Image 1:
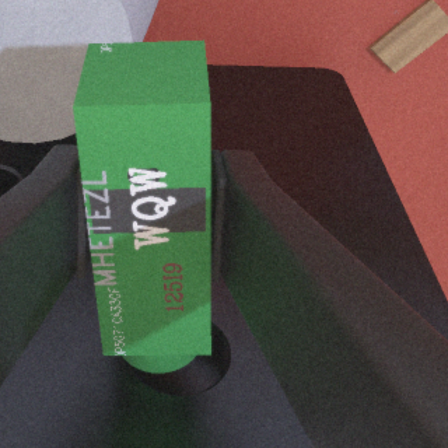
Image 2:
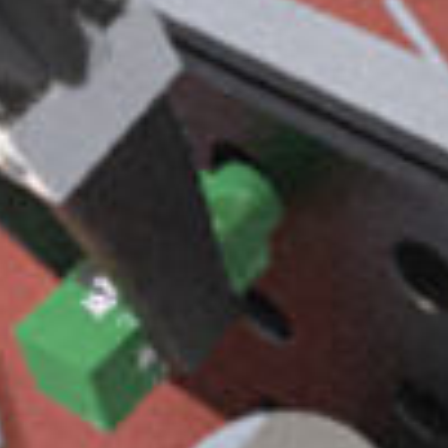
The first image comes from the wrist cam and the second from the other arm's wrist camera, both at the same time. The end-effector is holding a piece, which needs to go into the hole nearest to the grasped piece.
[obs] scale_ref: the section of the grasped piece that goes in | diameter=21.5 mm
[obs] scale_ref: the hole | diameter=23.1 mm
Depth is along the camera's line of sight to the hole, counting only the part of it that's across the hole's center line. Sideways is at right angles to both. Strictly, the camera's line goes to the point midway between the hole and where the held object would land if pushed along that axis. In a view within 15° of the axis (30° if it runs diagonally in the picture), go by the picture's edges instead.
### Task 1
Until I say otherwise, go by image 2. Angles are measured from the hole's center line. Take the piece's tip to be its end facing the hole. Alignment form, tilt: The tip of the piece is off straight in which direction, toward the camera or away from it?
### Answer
The tip is off straight by 2° away from the camera.
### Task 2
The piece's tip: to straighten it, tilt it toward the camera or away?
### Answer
Toward, by 2°.
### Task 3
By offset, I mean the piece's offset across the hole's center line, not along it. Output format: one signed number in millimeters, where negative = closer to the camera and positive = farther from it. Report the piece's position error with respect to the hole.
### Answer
-1
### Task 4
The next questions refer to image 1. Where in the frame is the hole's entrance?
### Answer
x=179, y=350
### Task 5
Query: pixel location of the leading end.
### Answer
x=159, y=337
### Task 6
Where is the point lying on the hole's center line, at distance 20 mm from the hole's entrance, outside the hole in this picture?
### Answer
x=182, y=290
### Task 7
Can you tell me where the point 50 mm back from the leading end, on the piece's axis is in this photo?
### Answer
x=149, y=169
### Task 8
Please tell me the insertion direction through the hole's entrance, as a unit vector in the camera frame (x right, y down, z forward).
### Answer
[-0.02, 0.86, 0.51]
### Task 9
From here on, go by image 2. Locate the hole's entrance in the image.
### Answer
x=242, y=177
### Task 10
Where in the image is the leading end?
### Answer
x=251, y=194
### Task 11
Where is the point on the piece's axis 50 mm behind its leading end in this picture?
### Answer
x=127, y=318
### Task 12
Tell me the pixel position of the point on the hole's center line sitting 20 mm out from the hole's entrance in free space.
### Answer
x=192, y=220
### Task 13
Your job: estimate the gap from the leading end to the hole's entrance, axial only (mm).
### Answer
2 mm
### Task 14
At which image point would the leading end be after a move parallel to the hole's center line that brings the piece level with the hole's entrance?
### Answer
x=256, y=189
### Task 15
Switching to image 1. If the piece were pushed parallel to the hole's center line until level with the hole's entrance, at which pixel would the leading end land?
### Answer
x=159, y=343
